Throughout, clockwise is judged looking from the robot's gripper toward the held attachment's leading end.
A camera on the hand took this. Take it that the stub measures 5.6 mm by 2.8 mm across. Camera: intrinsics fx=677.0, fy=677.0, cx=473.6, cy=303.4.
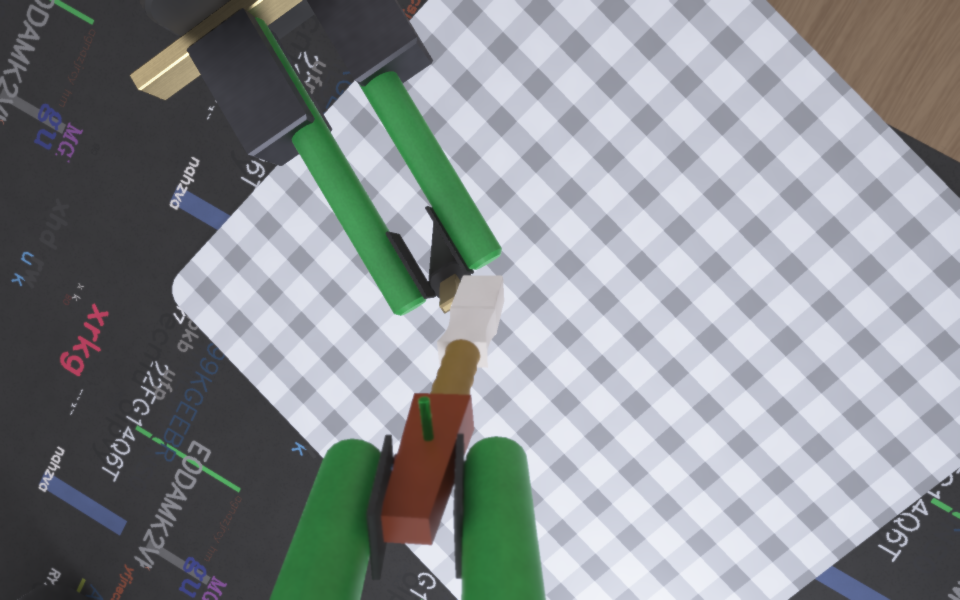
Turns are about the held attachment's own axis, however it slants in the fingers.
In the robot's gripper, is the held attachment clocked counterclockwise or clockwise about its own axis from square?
counterclockwise
